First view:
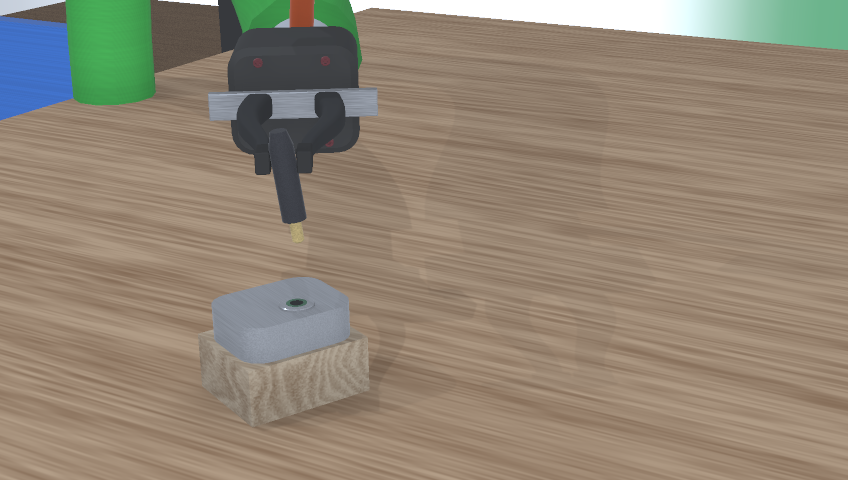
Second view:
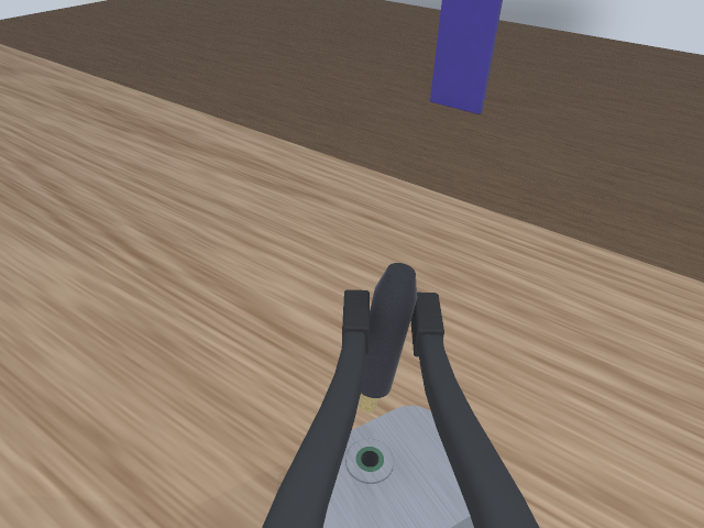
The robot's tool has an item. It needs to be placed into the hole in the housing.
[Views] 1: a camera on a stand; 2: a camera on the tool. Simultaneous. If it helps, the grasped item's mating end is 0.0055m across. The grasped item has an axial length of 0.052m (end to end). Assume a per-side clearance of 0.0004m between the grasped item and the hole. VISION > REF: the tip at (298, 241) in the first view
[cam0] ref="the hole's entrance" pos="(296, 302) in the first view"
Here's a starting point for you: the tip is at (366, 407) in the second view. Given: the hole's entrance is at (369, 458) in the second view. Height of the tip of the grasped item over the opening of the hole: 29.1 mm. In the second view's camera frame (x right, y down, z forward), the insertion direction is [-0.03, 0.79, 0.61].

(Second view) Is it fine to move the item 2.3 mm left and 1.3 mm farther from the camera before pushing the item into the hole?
Not yet. That move goes the wrong way. Tilt the item's rear end 6.8 degrees left, pivoting on its tip. Move the item 2.3 mm right and 1.3 mm farther from the camera. Then slide it straight in.
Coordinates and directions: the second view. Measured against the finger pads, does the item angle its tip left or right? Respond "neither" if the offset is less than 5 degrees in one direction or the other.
Left
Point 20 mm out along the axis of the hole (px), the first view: (294, 261)
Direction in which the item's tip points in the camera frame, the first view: [0.13, 0.92, 0.37]
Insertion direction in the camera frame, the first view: [0.02, 0.94, 0.34]
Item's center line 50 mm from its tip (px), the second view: (399, 278)
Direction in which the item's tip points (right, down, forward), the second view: [-0.15, 0.80, 0.58]
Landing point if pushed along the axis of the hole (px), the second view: (362, 461)
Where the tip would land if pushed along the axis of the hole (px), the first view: (301, 301)
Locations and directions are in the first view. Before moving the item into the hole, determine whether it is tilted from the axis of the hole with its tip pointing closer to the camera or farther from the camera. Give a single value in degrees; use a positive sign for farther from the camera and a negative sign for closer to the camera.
1.0
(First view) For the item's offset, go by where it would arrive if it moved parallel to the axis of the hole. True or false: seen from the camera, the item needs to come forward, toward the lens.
True
